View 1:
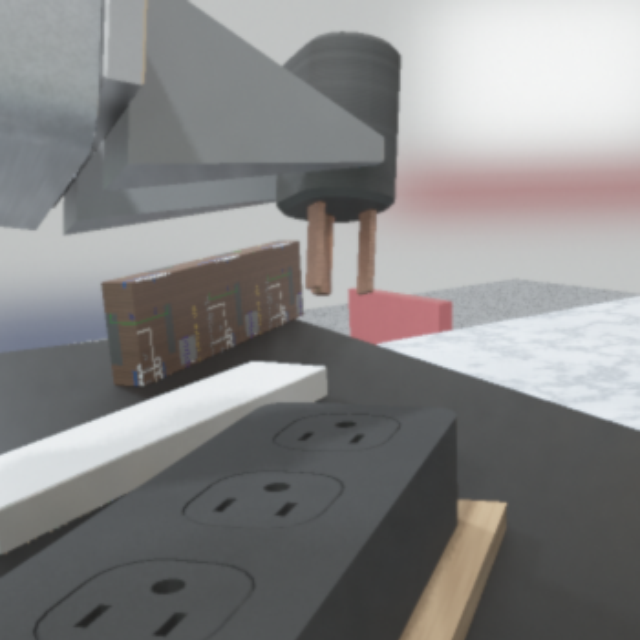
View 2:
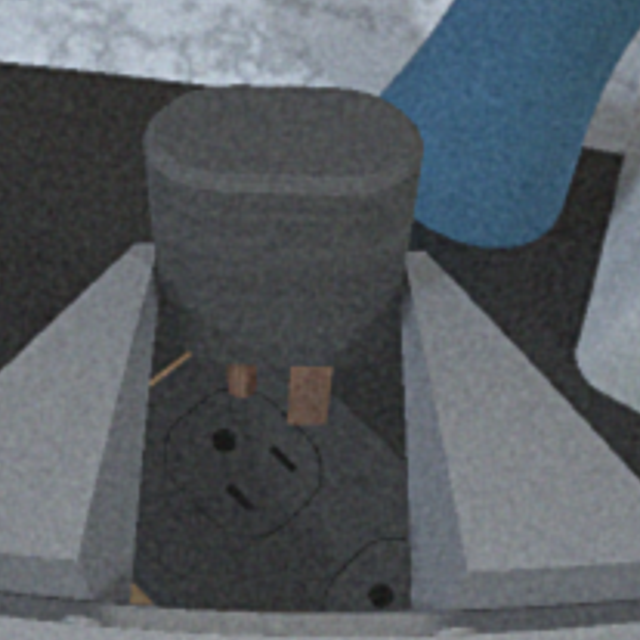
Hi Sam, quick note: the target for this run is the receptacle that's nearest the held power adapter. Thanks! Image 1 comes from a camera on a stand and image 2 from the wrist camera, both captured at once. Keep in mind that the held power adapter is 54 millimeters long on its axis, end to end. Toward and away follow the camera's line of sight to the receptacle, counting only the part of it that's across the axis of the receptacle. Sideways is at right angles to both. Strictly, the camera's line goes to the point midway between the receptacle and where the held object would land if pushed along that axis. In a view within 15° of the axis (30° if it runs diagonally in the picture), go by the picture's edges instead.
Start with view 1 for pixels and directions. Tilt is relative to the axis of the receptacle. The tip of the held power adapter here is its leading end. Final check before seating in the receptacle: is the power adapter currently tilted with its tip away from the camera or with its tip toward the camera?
It is tilted with its tip 14.4° toward the camera.
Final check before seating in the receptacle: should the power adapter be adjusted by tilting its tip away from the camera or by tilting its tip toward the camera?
It should be adjusted by tilting its tip 14.4° away from the camera.
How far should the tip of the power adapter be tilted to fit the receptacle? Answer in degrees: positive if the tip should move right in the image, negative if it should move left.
+5.4°
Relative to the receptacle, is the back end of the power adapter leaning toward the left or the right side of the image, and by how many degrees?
Toward the right side, 5.4 degrees
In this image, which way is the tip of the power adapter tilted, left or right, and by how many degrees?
Left, 5.4 degrees
